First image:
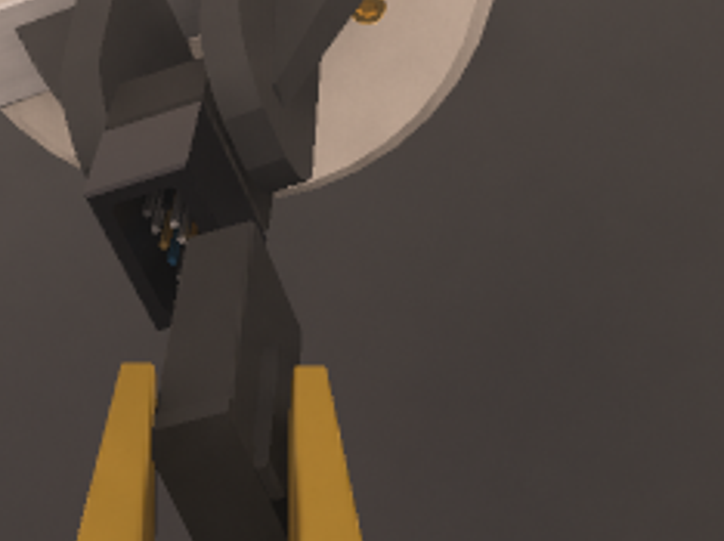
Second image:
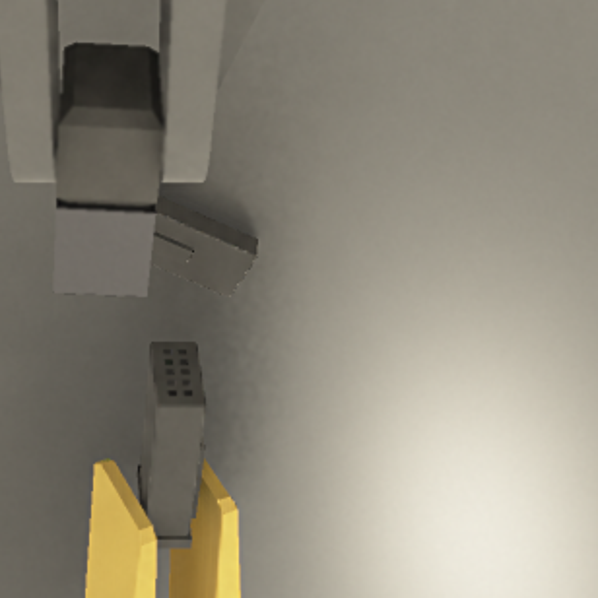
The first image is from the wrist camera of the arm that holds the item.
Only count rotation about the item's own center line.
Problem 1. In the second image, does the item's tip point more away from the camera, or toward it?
Toward
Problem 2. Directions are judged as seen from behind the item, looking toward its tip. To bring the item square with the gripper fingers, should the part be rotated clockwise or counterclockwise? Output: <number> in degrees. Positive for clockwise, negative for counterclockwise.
+22
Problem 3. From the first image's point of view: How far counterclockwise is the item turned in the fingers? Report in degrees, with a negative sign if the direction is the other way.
+22
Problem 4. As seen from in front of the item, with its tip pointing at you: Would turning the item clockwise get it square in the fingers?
No
